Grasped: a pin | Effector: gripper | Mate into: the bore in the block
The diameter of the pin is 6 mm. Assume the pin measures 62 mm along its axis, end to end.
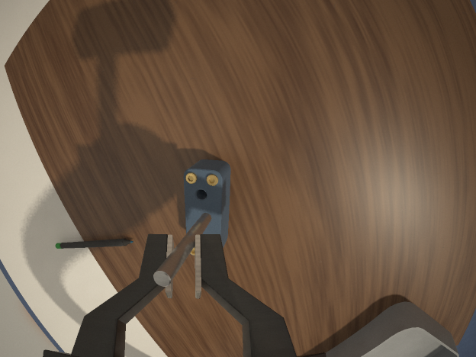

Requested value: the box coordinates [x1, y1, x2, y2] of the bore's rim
[195, 189, 206, 200]
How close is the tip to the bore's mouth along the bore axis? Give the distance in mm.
15.4 mm
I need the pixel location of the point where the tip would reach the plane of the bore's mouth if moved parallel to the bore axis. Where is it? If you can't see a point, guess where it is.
[213, 206]
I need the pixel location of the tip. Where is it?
[206, 217]
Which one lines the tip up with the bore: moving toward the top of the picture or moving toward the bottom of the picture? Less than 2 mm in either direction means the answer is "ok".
Up
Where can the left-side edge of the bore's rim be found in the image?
[195, 194]
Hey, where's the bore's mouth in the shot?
[201, 194]
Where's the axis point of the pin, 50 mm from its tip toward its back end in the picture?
[174, 261]
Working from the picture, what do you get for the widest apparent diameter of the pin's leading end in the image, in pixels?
11 px
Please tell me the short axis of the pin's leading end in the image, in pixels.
10 px
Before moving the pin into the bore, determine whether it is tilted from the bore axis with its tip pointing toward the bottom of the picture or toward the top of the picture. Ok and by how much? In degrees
Down, 9°
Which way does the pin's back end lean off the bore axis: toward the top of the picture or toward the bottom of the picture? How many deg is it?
Up, 9°
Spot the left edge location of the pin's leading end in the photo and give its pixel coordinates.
[200, 217]
